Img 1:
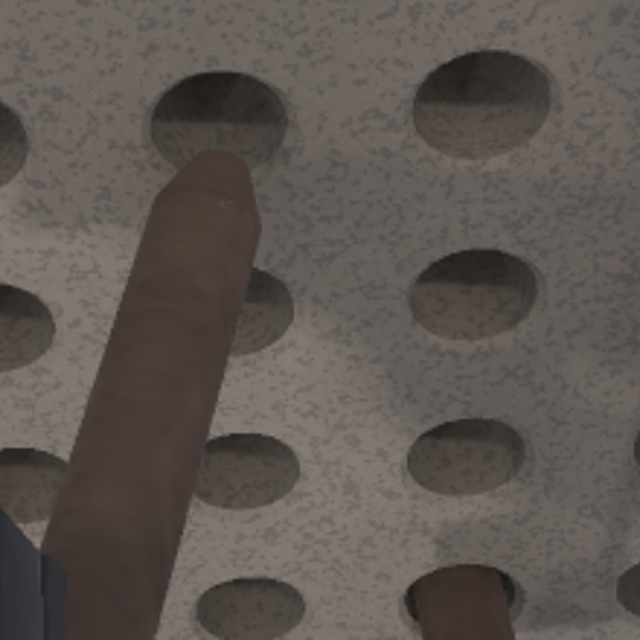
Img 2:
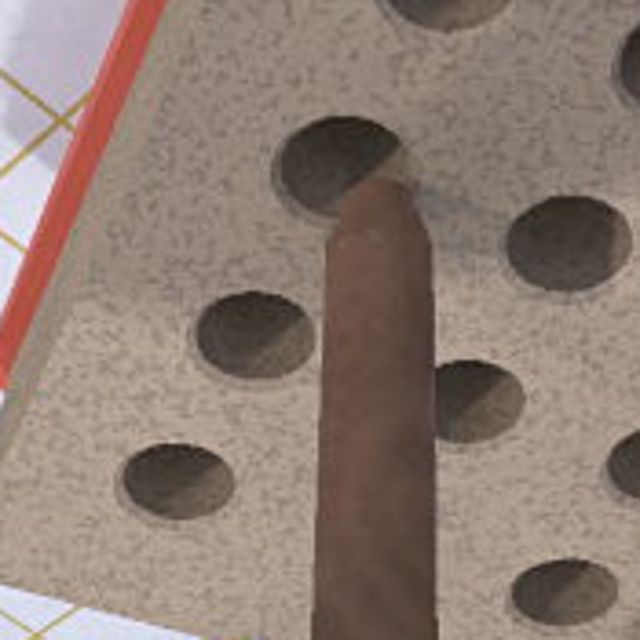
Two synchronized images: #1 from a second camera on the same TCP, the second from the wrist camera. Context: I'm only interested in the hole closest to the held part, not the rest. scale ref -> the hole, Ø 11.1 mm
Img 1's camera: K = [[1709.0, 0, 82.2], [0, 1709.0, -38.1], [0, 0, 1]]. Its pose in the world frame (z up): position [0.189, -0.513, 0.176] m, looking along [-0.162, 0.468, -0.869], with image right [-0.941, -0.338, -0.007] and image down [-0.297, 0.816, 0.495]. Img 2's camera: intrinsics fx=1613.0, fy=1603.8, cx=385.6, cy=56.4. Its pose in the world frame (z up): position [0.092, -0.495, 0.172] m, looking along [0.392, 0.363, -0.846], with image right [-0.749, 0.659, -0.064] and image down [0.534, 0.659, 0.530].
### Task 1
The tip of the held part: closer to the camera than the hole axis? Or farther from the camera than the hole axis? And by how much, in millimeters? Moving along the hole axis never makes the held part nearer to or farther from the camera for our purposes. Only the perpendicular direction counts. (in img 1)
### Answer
Farther, 3 mm
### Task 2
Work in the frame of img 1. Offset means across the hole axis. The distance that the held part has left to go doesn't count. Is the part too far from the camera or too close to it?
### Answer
Too far from the camera, by 3 mm.
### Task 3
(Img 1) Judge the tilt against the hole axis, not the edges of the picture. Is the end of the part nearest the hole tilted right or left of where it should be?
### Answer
right
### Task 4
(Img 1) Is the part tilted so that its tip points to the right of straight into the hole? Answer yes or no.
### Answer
yes
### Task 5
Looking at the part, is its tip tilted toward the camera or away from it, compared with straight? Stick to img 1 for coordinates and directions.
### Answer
toward
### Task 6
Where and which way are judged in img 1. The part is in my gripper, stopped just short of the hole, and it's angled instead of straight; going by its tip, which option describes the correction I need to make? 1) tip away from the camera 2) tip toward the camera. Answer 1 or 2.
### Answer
1
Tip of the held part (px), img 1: [220, 170]
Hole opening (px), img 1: [219, 132]
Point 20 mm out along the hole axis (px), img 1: [238, 312]
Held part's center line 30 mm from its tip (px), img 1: [126, 490]
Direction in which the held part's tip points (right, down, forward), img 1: [0.27, -0.64, 0.71]
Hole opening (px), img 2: [345, 174]
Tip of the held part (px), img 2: [380, 194]
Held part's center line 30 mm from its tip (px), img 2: [375, 540]
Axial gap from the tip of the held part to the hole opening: 1 mm
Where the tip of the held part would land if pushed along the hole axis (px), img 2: [380, 187]
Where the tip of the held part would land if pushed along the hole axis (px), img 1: [220, 163]
